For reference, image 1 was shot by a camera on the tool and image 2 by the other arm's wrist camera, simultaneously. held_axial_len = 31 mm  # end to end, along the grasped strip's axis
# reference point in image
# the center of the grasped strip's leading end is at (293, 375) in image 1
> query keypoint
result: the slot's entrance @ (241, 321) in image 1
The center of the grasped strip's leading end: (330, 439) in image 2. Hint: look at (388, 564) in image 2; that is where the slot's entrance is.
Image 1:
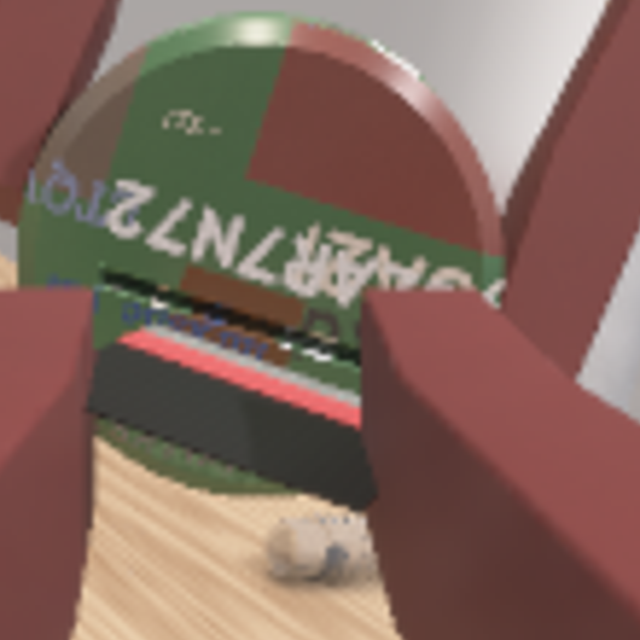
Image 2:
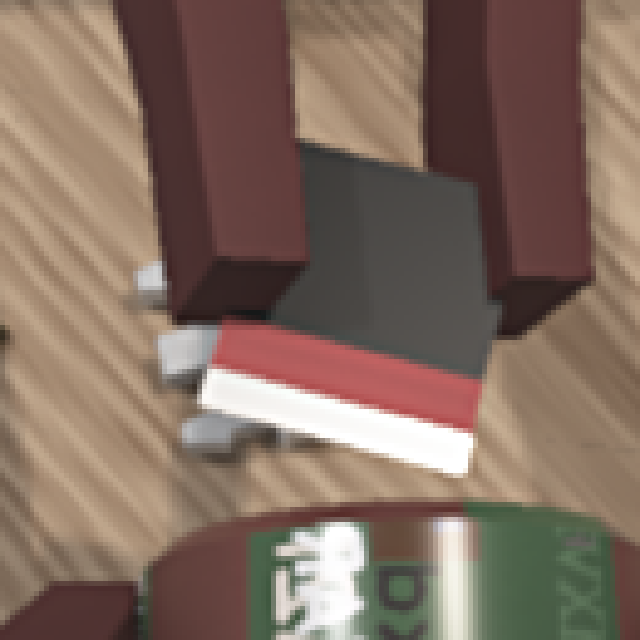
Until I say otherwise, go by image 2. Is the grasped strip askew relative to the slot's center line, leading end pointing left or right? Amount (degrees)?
left, 15°
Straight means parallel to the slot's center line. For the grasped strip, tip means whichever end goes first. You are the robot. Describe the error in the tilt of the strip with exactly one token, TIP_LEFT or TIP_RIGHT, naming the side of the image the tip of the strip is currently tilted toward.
TIP_LEFT
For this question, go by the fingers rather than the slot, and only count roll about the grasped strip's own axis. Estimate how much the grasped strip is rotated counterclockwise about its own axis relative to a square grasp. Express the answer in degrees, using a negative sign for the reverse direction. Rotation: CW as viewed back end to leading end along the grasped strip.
-16
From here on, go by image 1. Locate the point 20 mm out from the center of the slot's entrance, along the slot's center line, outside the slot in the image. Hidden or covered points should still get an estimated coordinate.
(233, 374)
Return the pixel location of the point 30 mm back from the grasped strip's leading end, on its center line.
(189, 442)
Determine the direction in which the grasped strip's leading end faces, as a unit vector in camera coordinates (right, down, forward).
[0.32, -0.03, 0.95]
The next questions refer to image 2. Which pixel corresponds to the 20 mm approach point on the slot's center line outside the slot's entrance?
(382, 372)
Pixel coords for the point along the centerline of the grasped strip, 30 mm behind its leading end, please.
(399, 177)
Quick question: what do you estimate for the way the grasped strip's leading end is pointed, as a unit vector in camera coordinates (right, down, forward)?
[-0.24, 0.93, -0.27]
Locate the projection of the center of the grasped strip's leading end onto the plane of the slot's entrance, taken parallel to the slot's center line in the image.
(333, 565)
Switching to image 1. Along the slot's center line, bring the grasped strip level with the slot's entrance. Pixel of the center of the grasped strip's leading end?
(293, 341)
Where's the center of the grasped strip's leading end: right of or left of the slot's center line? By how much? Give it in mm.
right, 5 mm
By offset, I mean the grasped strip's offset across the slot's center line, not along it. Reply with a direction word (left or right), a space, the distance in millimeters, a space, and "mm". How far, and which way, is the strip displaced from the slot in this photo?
right 5 mm
